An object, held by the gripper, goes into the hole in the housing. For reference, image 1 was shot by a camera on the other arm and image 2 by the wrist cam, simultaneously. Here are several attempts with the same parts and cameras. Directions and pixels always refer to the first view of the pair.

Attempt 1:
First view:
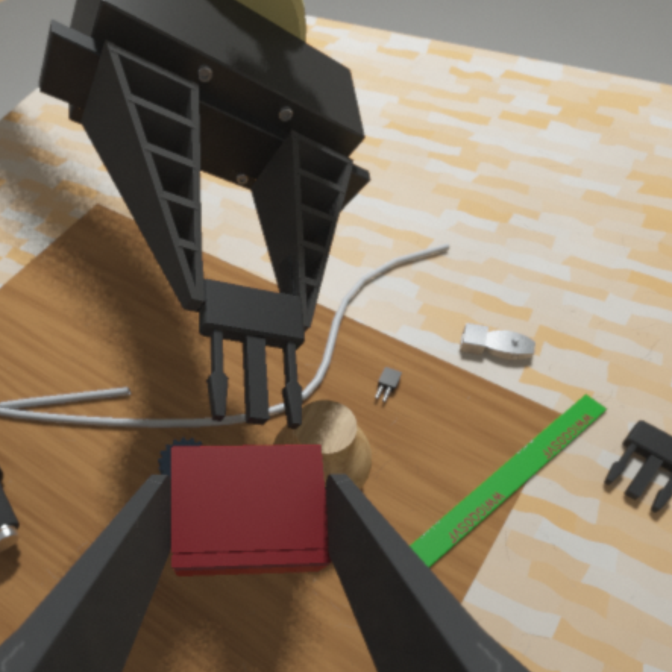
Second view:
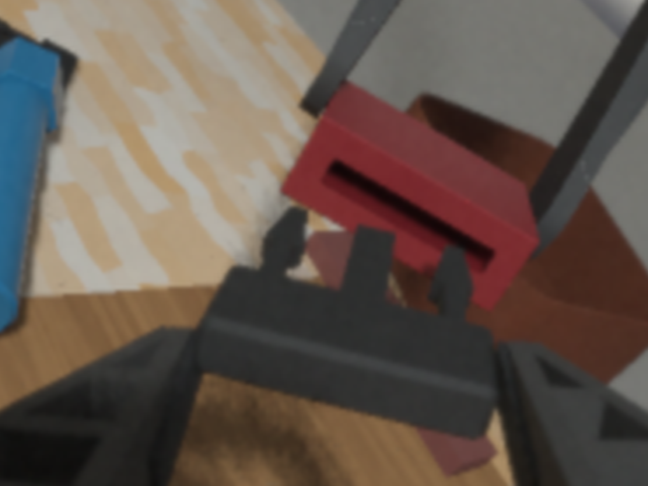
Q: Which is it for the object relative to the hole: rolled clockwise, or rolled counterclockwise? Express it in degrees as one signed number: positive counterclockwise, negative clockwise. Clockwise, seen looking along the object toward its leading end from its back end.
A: 17
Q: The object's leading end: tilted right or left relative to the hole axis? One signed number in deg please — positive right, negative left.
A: 0
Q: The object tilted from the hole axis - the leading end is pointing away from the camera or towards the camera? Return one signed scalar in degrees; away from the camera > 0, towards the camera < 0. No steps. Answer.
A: 0
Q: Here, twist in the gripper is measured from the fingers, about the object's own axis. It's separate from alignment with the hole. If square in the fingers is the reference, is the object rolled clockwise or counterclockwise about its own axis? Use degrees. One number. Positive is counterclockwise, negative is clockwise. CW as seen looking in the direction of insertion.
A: -11
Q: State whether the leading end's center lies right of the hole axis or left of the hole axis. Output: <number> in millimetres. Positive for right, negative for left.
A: 4

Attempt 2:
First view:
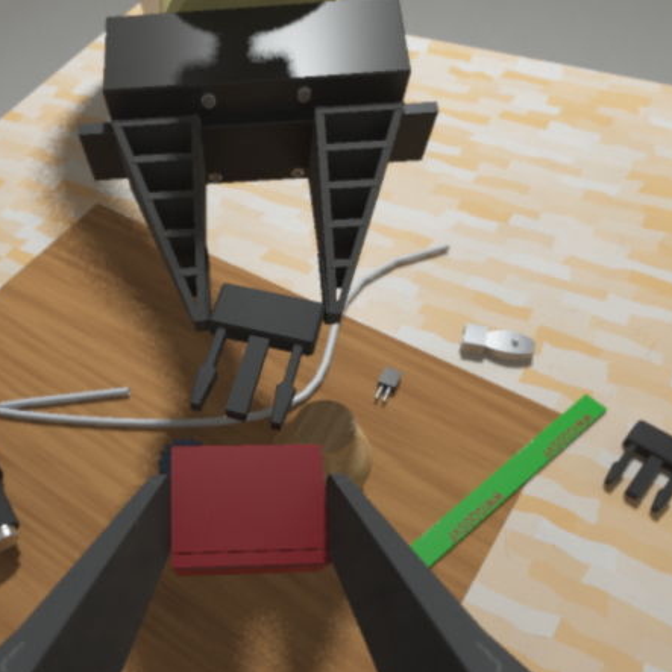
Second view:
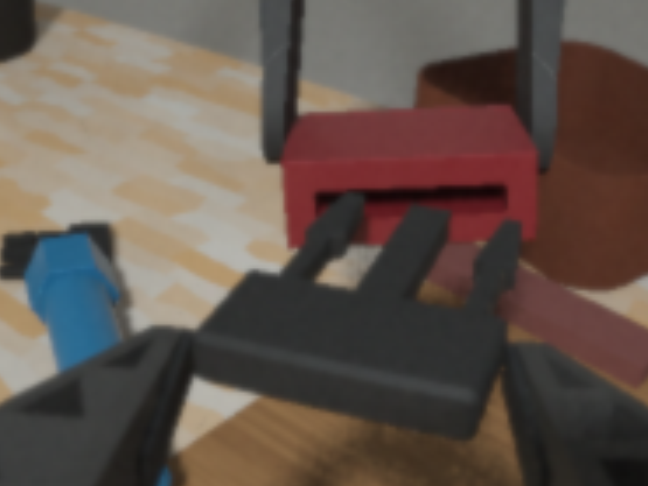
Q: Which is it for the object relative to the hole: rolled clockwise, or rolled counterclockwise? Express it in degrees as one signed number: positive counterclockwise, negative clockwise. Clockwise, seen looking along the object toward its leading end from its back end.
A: -5
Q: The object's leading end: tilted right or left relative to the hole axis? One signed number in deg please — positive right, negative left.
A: -18
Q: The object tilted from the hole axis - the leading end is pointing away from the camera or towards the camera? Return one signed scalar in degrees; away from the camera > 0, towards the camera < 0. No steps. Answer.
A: -6
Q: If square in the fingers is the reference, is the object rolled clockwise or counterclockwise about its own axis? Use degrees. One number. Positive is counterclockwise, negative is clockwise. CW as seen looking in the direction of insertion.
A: 1
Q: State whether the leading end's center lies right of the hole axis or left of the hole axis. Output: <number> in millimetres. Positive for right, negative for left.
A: -3

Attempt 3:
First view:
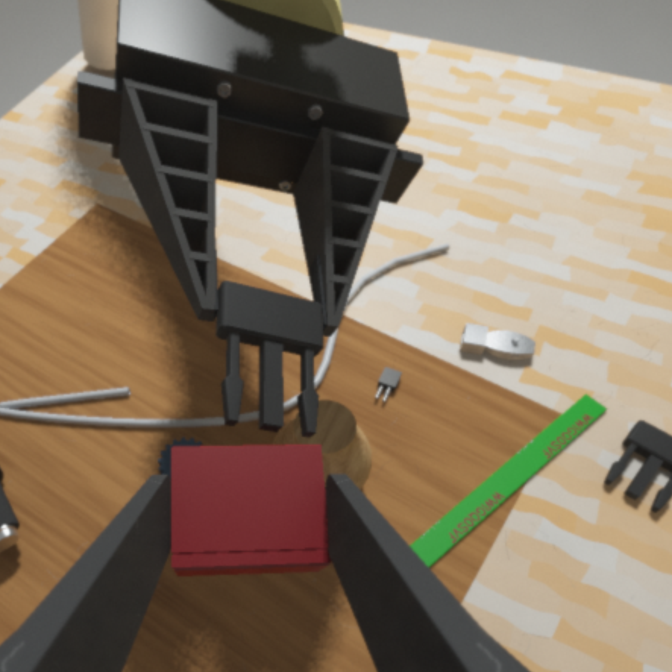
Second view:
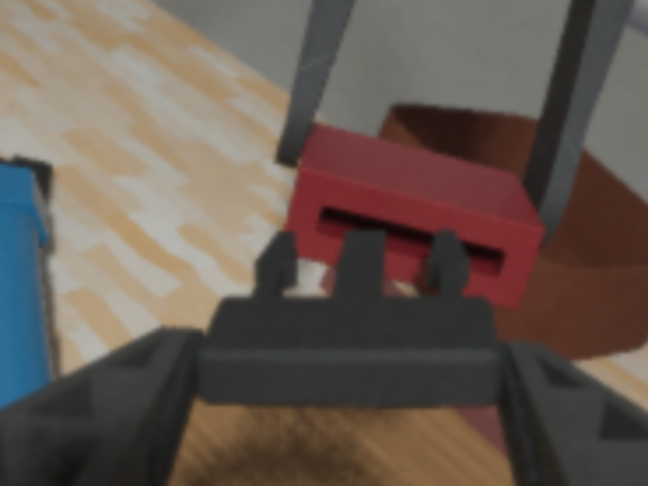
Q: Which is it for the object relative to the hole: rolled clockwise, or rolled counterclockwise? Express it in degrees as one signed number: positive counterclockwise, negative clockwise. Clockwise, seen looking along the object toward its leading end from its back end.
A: 16
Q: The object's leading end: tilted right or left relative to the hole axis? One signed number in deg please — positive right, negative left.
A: -3
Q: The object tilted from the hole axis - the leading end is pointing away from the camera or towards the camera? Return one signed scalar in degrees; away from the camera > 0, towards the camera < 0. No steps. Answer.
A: -1
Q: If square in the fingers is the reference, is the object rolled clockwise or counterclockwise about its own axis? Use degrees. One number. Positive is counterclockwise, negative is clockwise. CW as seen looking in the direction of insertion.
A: 4
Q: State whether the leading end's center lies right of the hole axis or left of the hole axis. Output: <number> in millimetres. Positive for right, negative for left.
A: 8

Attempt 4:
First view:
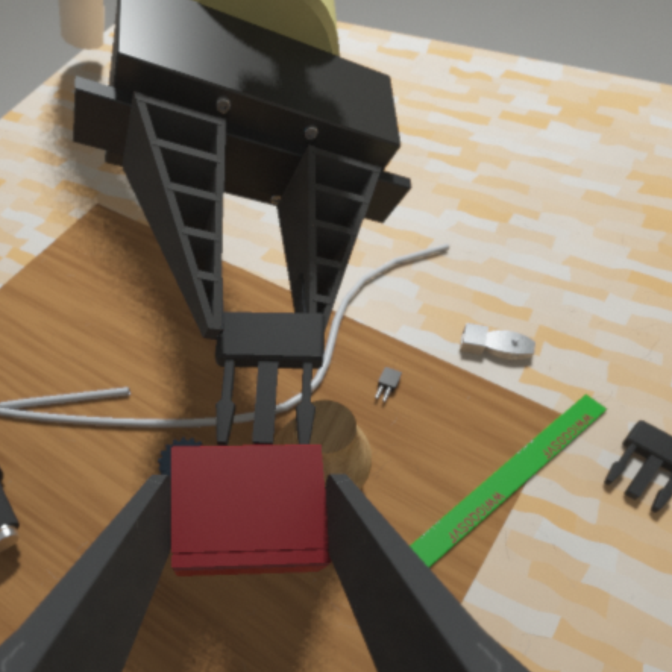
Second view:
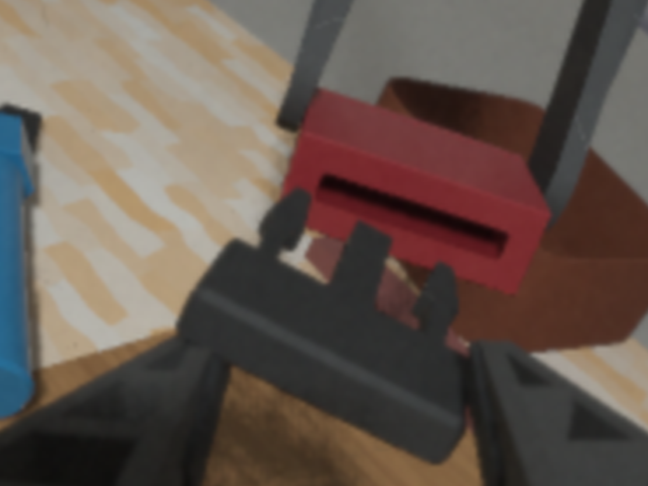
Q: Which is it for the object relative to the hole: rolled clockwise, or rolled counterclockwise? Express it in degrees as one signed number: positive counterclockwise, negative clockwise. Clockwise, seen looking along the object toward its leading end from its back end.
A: -8
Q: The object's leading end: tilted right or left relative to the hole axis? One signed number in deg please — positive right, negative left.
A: -7
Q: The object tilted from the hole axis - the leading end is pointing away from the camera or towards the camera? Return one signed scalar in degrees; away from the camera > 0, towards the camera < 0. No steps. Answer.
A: -2
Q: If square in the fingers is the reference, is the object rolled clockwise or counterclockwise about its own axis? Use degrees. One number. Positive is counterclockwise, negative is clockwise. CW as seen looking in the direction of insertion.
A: -24
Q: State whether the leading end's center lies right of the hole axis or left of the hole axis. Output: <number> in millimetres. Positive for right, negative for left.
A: 6

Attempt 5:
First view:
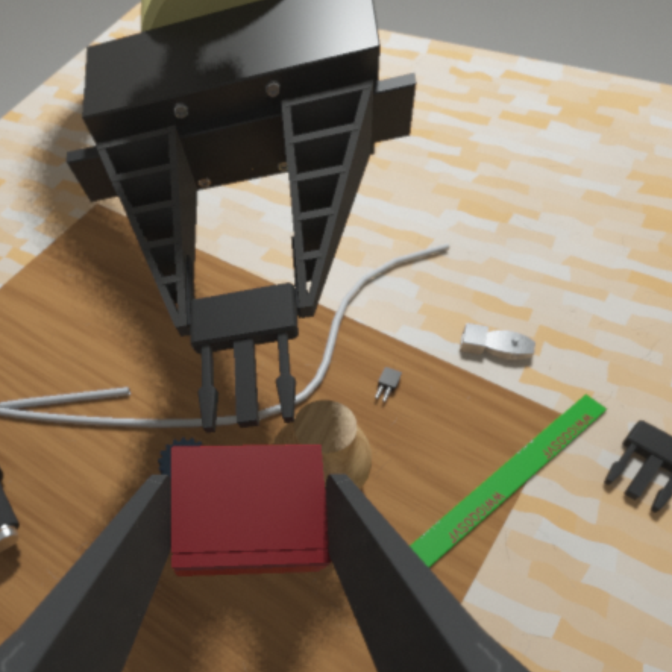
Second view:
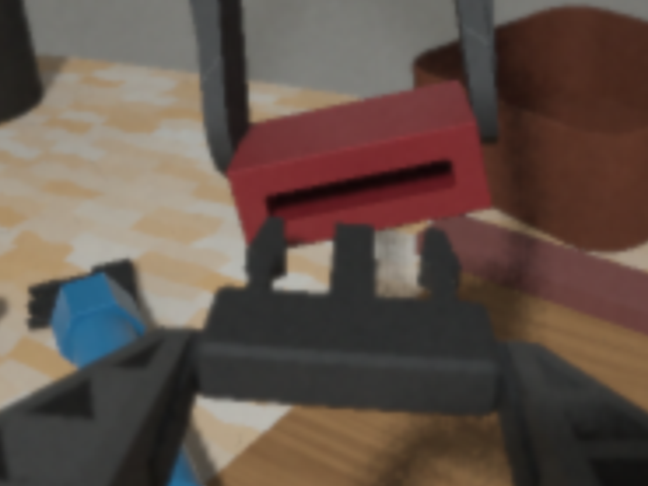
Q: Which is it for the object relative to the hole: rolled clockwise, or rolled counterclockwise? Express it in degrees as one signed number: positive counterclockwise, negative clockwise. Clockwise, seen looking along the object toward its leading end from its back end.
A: -16
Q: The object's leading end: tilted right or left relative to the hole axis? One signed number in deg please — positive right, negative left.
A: 0
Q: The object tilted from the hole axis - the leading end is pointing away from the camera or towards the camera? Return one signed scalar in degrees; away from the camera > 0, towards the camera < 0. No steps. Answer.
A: 0
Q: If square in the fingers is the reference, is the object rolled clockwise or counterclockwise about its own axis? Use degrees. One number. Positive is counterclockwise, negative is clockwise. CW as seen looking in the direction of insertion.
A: -2
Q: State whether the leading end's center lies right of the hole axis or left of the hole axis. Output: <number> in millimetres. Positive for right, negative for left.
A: 1
